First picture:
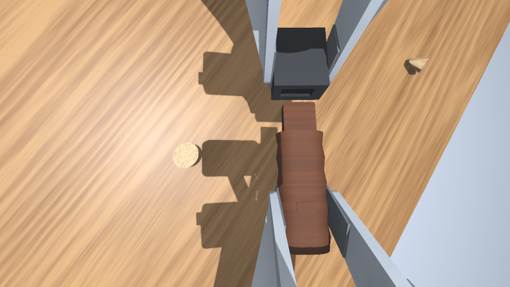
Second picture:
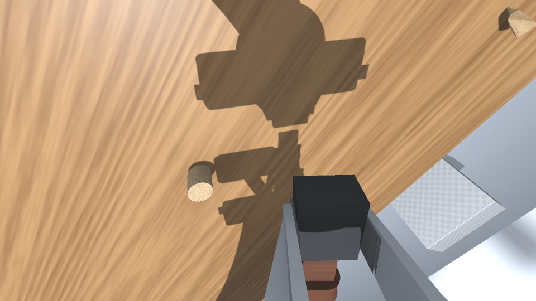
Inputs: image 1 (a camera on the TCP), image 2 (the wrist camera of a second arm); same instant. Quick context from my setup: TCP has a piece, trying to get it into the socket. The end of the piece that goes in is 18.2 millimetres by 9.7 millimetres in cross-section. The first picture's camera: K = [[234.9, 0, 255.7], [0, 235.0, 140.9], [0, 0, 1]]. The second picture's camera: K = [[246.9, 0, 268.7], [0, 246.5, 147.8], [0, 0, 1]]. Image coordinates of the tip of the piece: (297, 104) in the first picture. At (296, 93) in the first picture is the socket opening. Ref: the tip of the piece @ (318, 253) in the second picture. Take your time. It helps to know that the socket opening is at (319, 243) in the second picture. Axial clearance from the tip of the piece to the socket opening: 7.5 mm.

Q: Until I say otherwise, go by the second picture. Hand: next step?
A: It's lined up and straight, so slide it straight in.
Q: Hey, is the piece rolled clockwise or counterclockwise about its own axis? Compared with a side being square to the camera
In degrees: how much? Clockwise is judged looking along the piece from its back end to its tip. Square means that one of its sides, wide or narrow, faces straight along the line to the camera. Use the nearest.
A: 16° clockwise
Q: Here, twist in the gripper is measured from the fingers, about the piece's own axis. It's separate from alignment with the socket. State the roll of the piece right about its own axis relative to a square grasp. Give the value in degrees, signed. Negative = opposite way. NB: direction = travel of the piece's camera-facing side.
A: 0
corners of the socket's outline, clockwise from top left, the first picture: (282, 89), (314, 89), (310, 96), (280, 96)
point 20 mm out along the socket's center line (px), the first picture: (298, 125)
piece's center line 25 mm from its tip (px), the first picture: (299, 146)
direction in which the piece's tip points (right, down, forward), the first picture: [-0.01, -0.98, 0.20]
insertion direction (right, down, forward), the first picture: [-0.01, -0.98, 0.20]
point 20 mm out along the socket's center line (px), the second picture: (316, 267)
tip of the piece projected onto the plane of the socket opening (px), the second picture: (320, 243)
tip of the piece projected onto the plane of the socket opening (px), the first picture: (296, 93)
